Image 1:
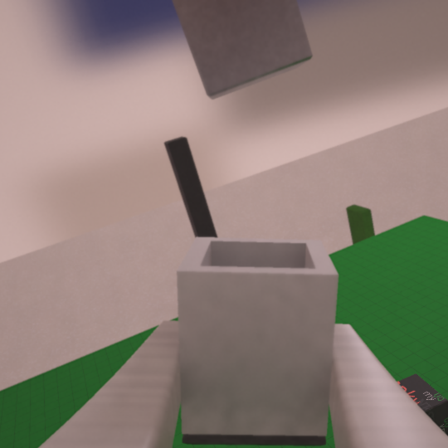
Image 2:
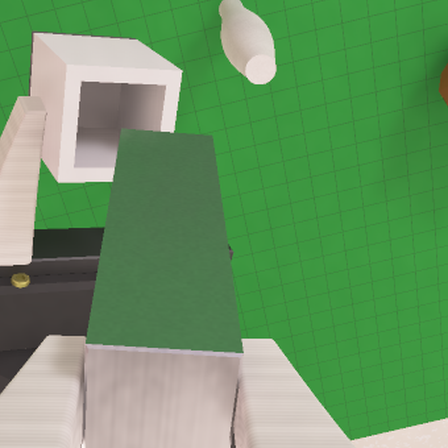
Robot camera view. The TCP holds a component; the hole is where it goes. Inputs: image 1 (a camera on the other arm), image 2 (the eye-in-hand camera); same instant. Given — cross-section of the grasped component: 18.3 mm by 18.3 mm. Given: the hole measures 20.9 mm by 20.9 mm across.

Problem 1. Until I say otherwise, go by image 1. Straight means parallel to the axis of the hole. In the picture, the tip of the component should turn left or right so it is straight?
left
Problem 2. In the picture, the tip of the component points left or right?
right
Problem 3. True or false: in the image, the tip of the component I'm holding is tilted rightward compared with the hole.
True
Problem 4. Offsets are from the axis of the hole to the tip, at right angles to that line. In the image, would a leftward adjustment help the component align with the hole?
No
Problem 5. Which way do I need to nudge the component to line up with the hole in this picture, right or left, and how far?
Right, 0.9 mm
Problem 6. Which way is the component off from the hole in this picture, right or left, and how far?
Left, 0.9 mm
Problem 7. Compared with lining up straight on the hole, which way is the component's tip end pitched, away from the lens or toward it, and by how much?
Away from the lens, 2°
